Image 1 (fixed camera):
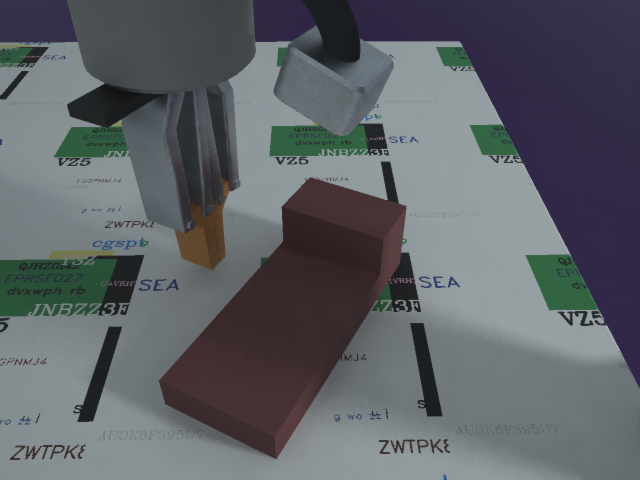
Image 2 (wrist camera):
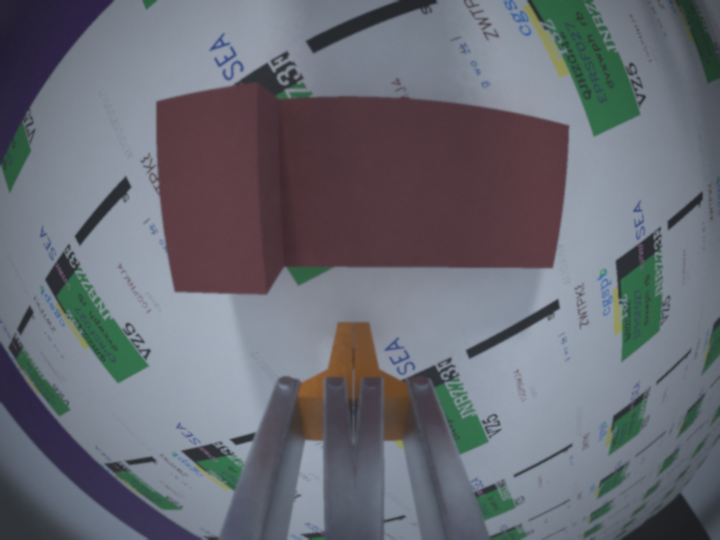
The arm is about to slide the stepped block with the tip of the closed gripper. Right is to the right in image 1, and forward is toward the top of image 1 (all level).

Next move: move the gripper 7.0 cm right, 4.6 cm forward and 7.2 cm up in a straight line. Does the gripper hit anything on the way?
No
